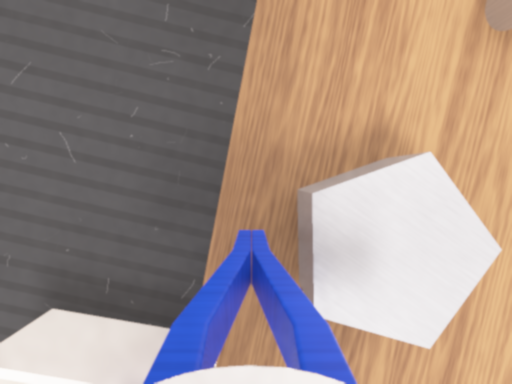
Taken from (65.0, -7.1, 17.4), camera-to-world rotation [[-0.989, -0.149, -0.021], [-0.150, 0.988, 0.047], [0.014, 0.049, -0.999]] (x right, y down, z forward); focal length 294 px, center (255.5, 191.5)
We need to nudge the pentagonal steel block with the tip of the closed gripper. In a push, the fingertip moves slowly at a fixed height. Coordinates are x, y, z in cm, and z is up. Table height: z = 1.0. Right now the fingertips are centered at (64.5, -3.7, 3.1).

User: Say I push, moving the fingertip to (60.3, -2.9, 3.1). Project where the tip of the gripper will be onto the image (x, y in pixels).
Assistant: (331, 273)

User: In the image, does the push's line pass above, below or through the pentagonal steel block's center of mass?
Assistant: Below it

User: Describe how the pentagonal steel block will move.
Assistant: It slides, and turns counterclockwise by about 20° (seen from above).

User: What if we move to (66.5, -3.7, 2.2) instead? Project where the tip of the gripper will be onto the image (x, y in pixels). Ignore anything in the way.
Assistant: (213, 237)

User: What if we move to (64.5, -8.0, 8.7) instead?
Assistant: (272, 148)
